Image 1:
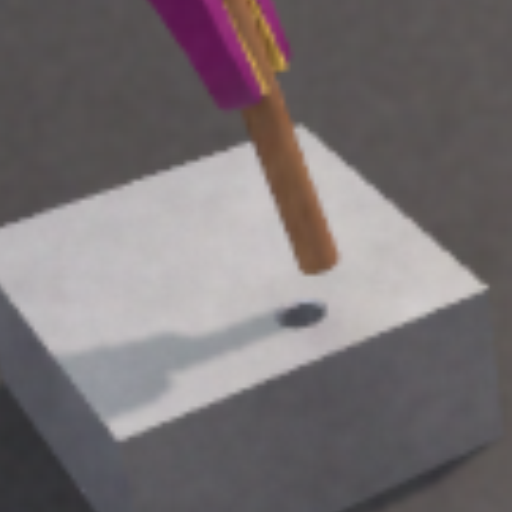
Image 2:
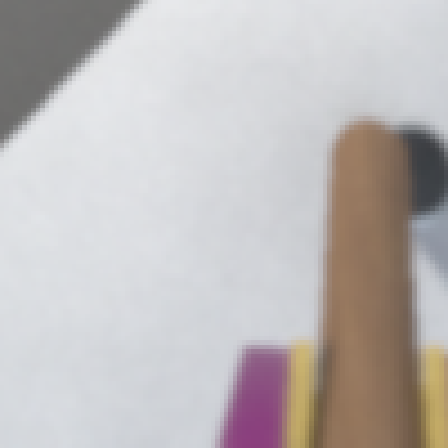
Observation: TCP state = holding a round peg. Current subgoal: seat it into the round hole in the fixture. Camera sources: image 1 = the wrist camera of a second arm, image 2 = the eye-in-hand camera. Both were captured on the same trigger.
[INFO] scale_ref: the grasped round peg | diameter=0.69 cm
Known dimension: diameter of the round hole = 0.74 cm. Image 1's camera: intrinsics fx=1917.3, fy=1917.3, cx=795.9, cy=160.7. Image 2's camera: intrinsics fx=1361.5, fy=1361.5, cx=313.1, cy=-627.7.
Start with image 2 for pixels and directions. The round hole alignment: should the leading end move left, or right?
right
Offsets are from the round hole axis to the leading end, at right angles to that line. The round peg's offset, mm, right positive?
-4.2 mm
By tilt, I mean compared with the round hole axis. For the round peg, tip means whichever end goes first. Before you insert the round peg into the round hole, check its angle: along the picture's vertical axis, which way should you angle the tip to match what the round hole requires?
Down
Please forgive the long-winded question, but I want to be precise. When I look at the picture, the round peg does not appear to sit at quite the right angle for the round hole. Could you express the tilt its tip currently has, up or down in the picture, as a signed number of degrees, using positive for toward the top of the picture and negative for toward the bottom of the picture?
+10°
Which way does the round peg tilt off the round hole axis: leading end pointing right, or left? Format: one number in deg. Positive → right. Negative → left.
0
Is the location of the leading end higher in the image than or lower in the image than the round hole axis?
higher
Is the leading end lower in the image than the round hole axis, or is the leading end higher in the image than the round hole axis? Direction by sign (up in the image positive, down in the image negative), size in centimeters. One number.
0.28
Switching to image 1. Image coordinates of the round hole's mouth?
(301, 313)
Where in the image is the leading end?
(319, 263)
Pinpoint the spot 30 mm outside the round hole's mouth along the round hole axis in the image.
(275, 160)
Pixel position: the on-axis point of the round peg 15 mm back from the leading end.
(292, 188)
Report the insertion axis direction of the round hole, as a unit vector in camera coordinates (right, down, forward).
[0.01, 0.86, 0.52]
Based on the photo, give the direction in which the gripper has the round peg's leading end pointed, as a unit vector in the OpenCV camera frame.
[0.18, 0.85, 0.49]
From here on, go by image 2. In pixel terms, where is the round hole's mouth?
(413, 175)
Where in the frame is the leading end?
(368, 160)
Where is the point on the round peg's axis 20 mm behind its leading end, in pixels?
(368, 283)
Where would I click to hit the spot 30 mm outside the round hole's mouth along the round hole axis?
(428, 286)
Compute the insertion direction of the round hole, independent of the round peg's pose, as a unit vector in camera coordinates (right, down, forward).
[0.03, 0.30, 0.95]
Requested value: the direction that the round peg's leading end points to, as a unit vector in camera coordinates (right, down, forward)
[0.04, 0.12, 0.99]
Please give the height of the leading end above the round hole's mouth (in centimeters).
0.74
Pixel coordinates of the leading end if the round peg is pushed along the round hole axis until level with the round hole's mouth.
(368, 140)
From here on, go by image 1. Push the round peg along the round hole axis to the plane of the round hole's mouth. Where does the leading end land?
(325, 299)
